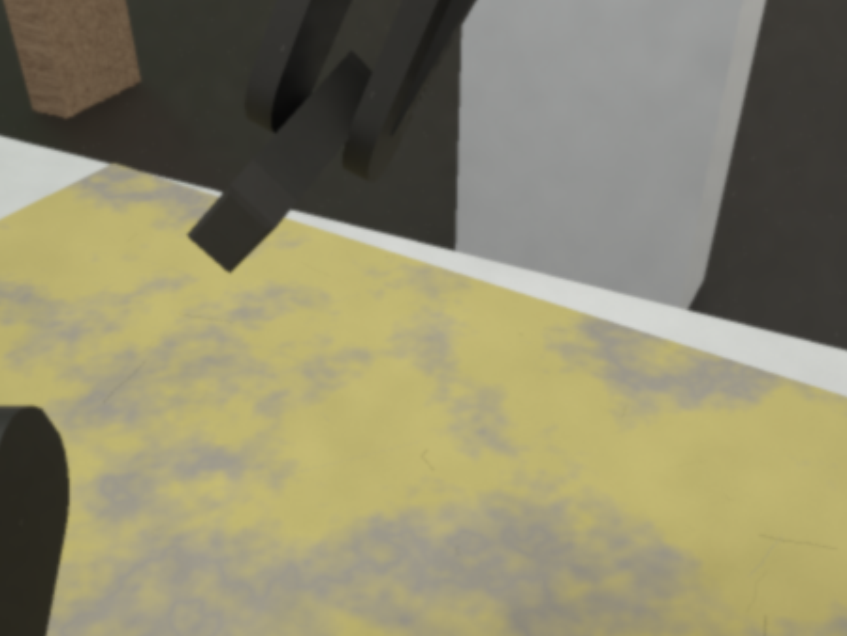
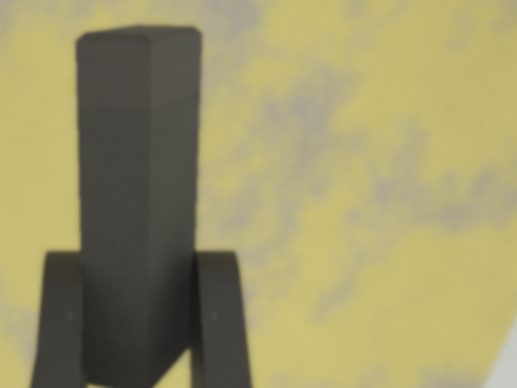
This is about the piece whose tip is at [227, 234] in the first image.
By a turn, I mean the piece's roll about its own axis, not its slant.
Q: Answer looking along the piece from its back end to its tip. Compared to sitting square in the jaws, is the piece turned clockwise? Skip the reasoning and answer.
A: No

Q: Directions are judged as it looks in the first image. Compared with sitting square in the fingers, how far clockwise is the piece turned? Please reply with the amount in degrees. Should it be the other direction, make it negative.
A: +24

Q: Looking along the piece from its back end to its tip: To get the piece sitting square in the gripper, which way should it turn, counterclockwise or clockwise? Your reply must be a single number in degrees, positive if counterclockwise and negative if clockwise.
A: -24

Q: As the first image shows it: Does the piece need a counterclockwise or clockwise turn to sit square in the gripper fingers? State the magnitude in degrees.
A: Counterclockwise, 24°
